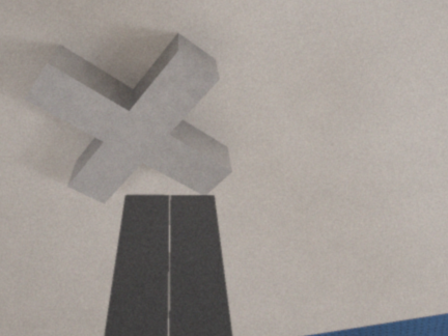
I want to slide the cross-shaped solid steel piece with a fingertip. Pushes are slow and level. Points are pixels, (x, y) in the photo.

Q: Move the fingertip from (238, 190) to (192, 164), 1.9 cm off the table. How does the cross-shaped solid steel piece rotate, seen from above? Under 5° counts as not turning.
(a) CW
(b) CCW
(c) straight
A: c
